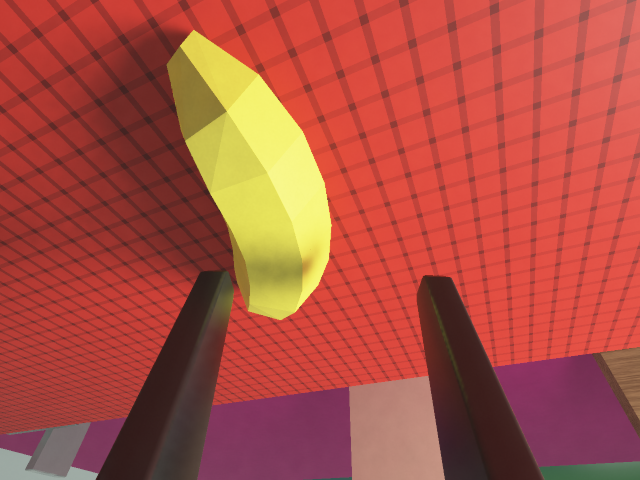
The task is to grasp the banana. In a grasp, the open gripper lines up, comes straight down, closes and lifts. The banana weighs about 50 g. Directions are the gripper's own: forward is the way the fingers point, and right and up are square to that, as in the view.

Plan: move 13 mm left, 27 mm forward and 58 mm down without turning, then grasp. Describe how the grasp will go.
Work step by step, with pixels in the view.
Open fingertips: (239, 312) and (353, 315)
Their height above the table: 8 mm
Way in: clear.
Between the pads: nothing. They close 2 mm to the side of it.
Answer: The fingers miss it, and close on air.

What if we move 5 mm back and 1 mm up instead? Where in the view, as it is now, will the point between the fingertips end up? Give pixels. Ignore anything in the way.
(324, 295)

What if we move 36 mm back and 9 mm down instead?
(321, 443)

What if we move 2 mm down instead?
(324, 287)
